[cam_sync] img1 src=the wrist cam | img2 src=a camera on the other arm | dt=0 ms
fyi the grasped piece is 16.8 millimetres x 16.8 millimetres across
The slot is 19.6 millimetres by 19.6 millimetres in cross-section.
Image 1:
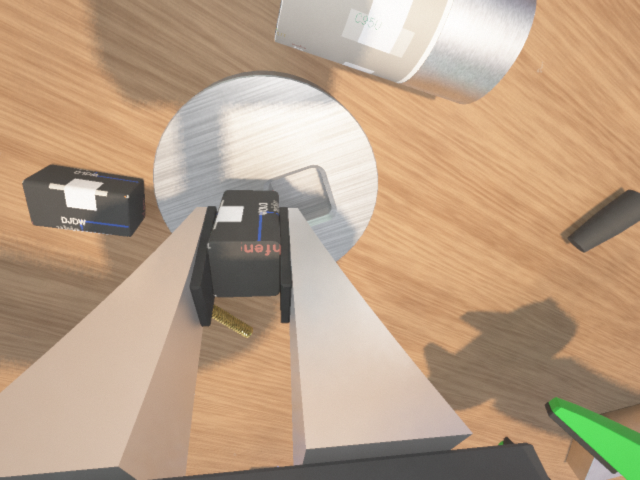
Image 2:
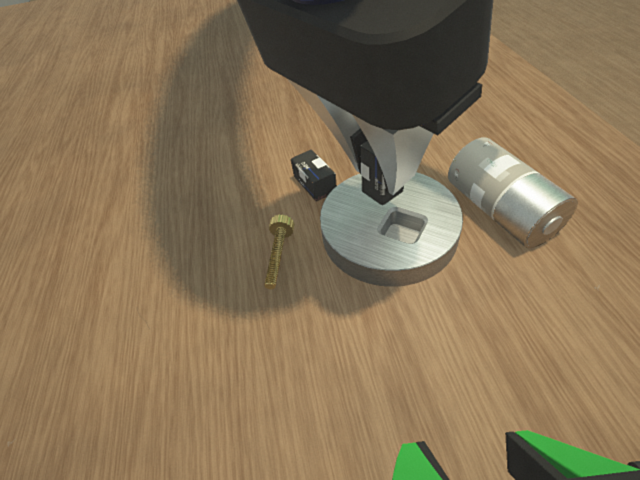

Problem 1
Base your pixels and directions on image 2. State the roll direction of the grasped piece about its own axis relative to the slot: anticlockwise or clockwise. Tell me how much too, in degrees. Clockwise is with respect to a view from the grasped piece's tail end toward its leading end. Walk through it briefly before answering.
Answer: Across its leading end, its midline runs from (371, 183) to (393, 198)
Matched to the slot, that would run from (368, 187) to (397, 195)
So it's rolled about 21° clockwise
=> 21 deg clockwise

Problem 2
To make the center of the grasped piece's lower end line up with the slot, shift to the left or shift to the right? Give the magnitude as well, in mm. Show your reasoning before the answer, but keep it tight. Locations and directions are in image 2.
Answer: Leading end at (382, 191), slot at (402, 224)
Gap along the axis ≈ 13.0 mm
Pushed straight in, it lands at (382, 208)
Its miss has a component of 21.5 px to the left
Scale that way ≈ 1.83 px/mm
Offset = 21.5 / 1.83 = 11.7 mm
=> 11.7 mm right

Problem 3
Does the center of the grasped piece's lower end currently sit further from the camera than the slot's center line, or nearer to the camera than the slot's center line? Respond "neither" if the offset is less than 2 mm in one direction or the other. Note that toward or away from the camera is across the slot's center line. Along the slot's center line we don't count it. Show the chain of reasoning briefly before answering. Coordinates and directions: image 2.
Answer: Image 2: leading end at (382, 191), slot at (402, 224)
Image 1: leading end at (252, 214), slot at (301, 200)
Let g be the gap along the axis, d the offset away from image 2's camera, and s the offset to the right in image 2
s ≈ -11.7 mm
In image 2 it looks 17.2 mm out along the axis: 0.68 g + 0.73 d + 0.03 s = 17.2
In image 1 it looks 1.8 mm out along the axis: 0.43 g - 0.77 d - 0.47 s = 1.8
Solving: g = 12.9 mm, d = 12.0 mm
=> Further

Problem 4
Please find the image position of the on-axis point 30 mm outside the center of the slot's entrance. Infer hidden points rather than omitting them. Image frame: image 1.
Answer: (308, 245)

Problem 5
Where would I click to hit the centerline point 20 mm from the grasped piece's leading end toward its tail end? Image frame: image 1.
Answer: (248, 248)

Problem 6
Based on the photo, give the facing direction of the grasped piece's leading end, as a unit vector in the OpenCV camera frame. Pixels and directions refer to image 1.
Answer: [-0.12, -0.53, 0.84]

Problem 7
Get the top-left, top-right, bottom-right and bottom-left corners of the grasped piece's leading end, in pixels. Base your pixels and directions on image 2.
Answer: (360, 191), (382, 176), (404, 191), (382, 206)

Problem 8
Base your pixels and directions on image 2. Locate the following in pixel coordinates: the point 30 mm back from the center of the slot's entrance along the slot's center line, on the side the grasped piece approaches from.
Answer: (406, 182)

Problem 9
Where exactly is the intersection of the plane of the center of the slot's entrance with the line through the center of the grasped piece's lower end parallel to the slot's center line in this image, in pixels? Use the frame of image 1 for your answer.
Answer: (254, 197)
